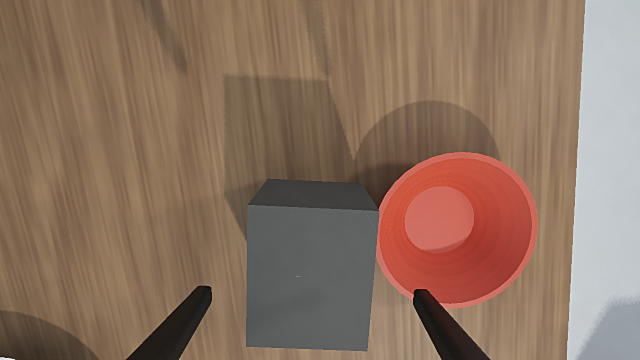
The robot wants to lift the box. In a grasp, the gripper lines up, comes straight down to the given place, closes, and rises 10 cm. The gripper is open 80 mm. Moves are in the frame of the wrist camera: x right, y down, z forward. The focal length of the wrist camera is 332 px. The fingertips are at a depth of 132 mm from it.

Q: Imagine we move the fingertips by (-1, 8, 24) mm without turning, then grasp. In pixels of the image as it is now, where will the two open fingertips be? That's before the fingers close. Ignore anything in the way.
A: (225, 294) and (396, 296)

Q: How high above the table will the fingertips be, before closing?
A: 78 mm

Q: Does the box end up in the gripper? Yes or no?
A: No
